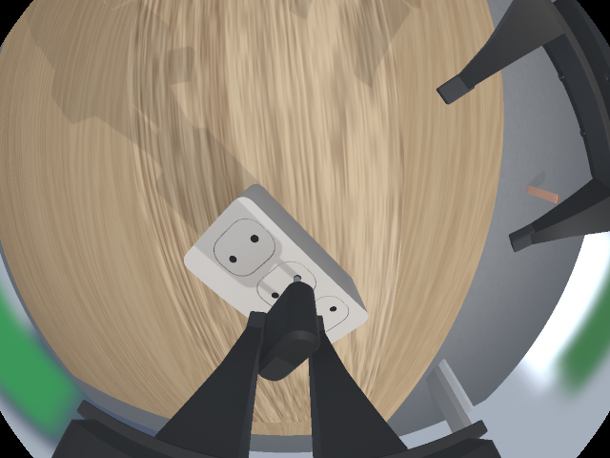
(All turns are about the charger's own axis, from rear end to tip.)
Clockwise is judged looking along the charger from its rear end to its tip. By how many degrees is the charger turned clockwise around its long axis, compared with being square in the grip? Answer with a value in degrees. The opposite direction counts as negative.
29.2
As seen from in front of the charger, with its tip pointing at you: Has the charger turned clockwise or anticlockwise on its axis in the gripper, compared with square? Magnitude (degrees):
Anticlockwise, 29.2°
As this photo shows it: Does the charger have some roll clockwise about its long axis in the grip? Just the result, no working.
Yes
